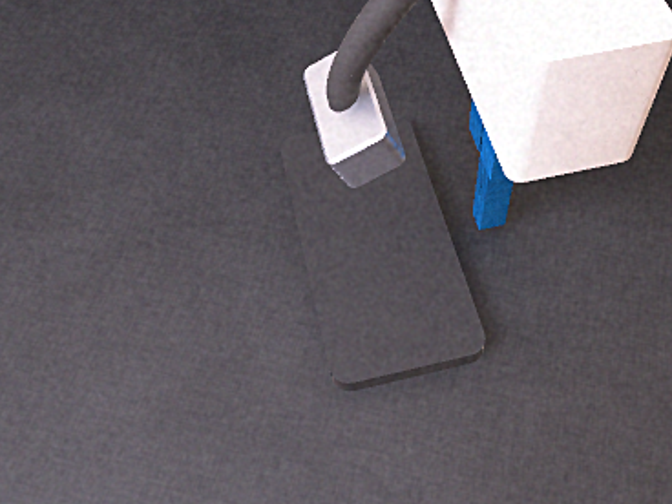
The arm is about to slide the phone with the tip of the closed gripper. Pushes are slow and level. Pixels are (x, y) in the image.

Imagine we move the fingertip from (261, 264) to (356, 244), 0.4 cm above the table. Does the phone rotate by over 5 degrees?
No
